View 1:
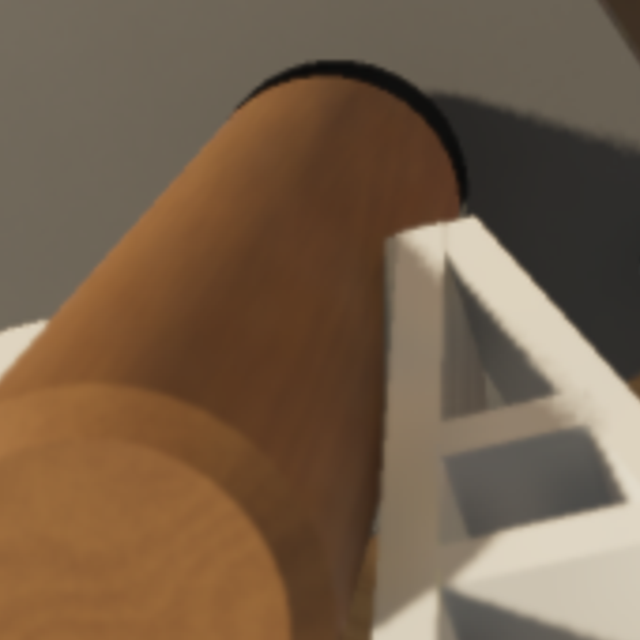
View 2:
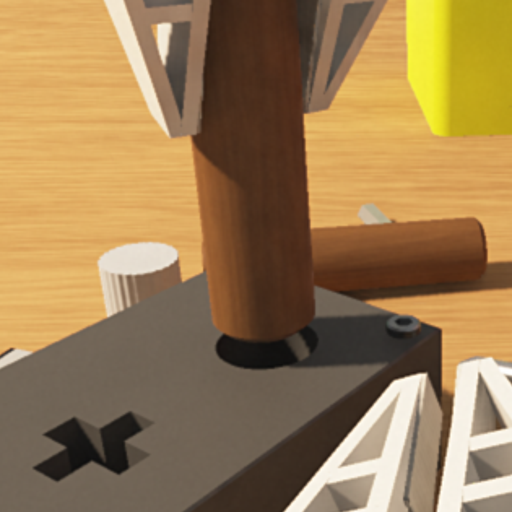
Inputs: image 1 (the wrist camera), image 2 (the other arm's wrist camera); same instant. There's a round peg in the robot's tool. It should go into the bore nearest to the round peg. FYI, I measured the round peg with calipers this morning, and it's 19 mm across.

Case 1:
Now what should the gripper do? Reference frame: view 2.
It's lined up and straight, so push it straight in.

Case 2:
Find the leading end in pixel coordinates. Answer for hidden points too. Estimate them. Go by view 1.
[330, 202]

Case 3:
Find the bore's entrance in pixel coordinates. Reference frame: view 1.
[338, 187]

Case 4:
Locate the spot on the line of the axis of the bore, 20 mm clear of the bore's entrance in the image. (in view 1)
[304, 249]

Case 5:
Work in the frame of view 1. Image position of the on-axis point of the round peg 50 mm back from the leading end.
[219, 402]

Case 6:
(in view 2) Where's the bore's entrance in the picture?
[267, 342]

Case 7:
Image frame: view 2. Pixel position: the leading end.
[265, 321]

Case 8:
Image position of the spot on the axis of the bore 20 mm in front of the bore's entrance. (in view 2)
[258, 247]

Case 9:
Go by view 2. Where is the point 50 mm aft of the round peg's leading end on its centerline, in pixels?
[241, 55]

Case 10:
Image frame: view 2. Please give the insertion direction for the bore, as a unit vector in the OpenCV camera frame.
[-0.02, 0.89, 0.45]

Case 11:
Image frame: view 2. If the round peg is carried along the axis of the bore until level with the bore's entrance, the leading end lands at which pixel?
[267, 343]

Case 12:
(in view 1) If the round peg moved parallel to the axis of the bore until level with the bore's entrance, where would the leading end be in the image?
[337, 189]
